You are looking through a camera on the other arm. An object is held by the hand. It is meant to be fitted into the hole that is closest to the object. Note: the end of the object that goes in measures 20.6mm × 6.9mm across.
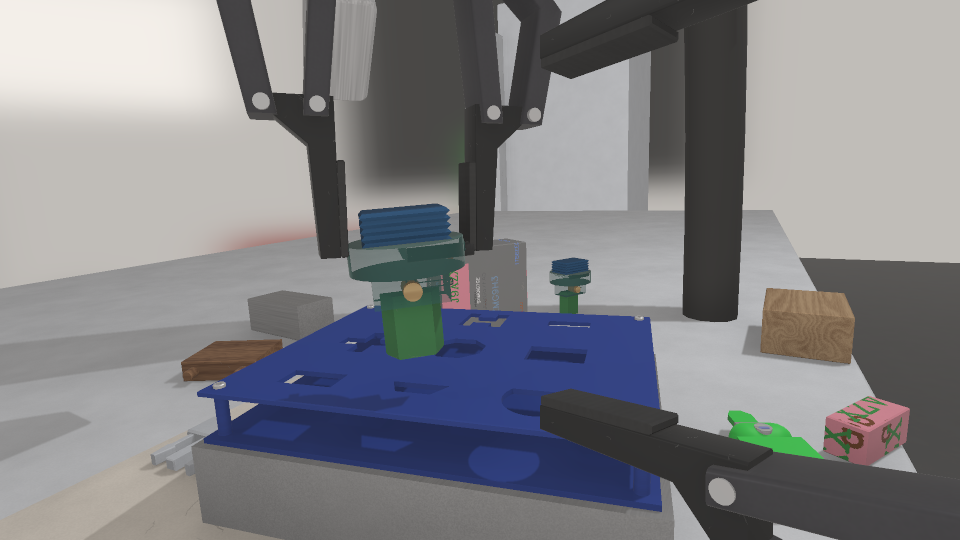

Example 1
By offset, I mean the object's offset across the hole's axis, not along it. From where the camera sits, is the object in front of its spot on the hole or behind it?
in front

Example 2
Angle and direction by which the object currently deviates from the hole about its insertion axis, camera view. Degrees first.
30.3° counterclockwise

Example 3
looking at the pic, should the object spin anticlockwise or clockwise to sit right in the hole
clockwise

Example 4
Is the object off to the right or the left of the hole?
It's off to the right.

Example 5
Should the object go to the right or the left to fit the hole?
It should go to the left.

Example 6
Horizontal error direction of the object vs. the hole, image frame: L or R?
R

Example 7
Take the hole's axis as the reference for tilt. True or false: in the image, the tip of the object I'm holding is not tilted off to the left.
True
